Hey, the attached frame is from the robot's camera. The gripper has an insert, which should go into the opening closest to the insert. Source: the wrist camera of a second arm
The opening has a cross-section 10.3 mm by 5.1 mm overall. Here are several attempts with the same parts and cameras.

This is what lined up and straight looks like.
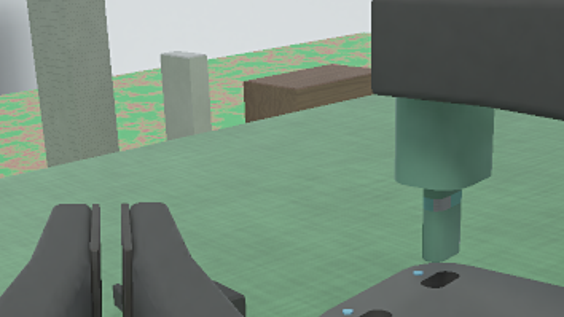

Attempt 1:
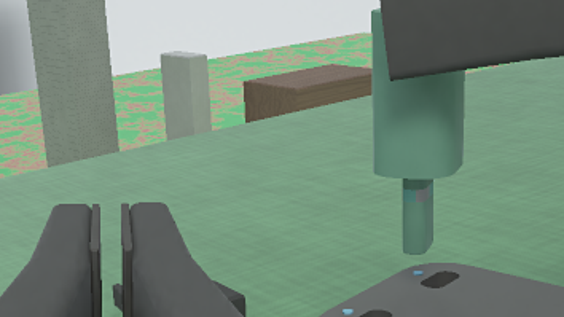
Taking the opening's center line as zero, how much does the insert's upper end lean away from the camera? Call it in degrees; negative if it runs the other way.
1
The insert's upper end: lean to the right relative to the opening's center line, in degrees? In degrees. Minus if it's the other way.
-1

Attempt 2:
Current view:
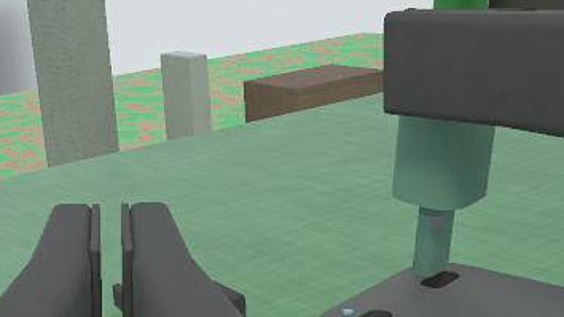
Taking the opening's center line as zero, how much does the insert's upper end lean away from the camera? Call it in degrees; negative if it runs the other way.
-2
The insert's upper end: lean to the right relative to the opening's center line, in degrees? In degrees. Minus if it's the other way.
5

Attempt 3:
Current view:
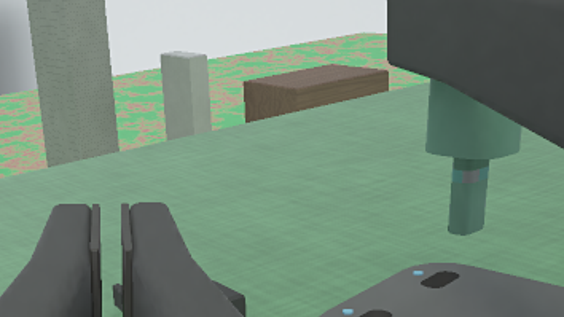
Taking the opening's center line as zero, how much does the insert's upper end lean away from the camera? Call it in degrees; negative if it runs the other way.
4
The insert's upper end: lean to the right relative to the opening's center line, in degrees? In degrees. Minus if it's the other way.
2

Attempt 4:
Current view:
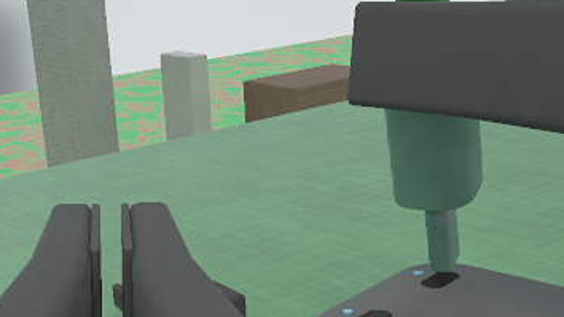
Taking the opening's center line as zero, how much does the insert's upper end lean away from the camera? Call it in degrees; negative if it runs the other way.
-9
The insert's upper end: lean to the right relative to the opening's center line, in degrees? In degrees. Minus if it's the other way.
-5

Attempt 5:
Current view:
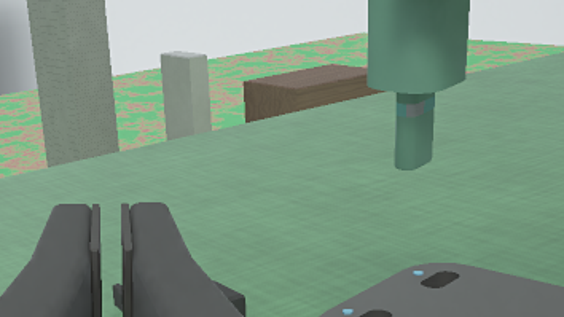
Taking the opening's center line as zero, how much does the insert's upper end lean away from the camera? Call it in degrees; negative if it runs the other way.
-4
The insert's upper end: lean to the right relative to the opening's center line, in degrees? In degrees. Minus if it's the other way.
1

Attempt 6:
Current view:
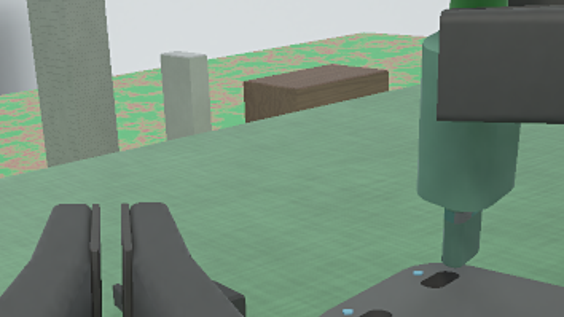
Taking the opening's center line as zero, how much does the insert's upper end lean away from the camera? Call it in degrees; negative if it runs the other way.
-13
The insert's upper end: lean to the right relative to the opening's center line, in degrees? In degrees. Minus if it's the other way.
2

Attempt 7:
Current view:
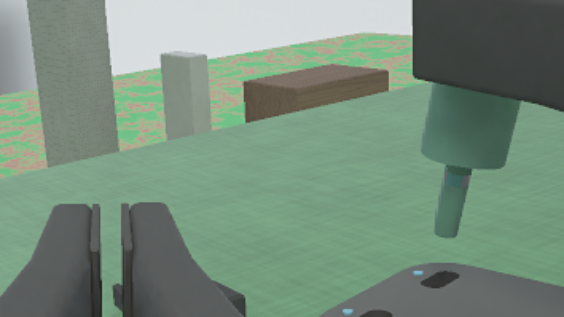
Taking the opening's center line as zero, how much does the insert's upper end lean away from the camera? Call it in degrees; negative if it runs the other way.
-6
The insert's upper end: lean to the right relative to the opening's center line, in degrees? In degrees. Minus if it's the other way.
10
